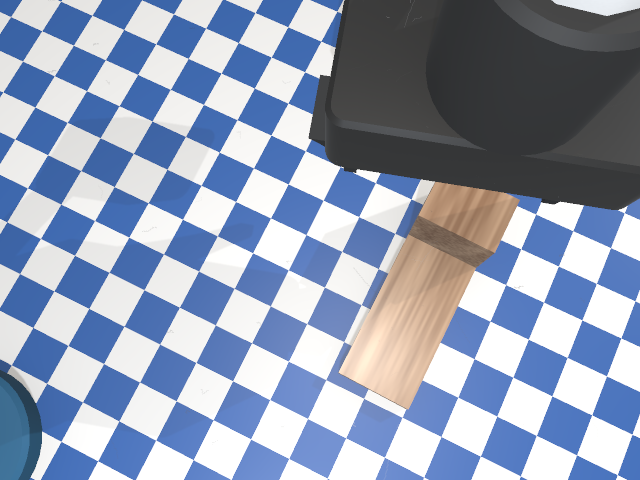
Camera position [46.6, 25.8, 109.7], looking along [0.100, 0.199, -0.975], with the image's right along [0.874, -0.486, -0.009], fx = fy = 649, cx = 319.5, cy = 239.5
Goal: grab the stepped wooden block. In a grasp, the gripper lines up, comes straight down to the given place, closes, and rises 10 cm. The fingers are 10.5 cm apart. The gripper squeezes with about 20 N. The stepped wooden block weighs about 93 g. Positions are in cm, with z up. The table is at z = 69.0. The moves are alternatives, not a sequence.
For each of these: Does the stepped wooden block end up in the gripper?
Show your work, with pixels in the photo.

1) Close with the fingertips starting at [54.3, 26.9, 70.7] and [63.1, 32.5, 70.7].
Open fingertips: [429, 307] and [503, 161]
Their height above the table: 1.7 cm
Way in: clear.
The fingers overlap it by 4.3 cm from their tips.
Width at the pads: 3.3 cm
Once gripped, the pads press on it head-on.
Weight: about 93 g
Center of mass: [437, 261], 2.8 cm horizontally from the middle of where it's gripped
The pads can hold that.
Answer: Yes

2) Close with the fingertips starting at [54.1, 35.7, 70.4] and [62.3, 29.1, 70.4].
Open fingertips: [354, 188] and [520, 215]
Their height above the table: 1.4 cm
Way in: clear.
The fingers overlap it by 4.6 cm from their tips.
Width at the pads: 4.7 cm
Once gripped, the pads press on it about 5° from head-on.
Weight: about 93 g
Center of mass: [437, 261], 4.0 cm horizontally from the middle of where it's gripped
The pads can hold that.
Answer: Yes

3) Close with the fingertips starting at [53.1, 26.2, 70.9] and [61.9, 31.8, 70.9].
Open fingertips: [418, 327] and [493, 178]
Their height above the table: 1.9 cm
Way in: clear.
The fingers overlap it by 4.0 cm from their tips.
Width at the pads: 3.3 cm
Once gripped, the pads press on it head-on.
Weight: about 93 g
Center of mass: [437, 261], 2.7 cm horizontally from the middle of where it's gripped
The pads can hold that.
Answer: Yes

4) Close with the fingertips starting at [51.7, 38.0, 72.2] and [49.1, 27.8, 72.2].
Open fingertips: [302, 166] and [347, 334]
Their height above the table: 3.2 cm
Way in: clear.
Between the pads: nothing. They close 4.9 cm to the side of it.
Answer: No

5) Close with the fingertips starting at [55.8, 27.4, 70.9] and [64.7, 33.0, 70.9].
Open fingertips: [447, 288] and [520, 143]
Their height above the table: 1.9 cm
Way in: clear.
The fingers overlap it by 4.1 cm from their tips.
Width at the pads: 3.4 cm
Once gripped, the pads press on it head-on.
Weight: about 93 g
Center of mass: [437, 261], 2.8 cm horizontally from the middle of where it's gripped
The pads can hold that.
Answer: Yes

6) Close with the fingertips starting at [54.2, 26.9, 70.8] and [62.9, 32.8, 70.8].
Open fingertips: [428, 308] and [498, 160]
Their height above the table: 1.8 cm
Way in: clear.
The fingers overlap it by 4.2 cm from their tips.
Width at the pads: 3.3 cm
Once gripped, the pads press on it head-on.
Weight: about 93 g
Center of mass: [437, 261], 2.7 cm horizontally from the middle of where it's gripped
The pads can hold that.
Answer: Yes
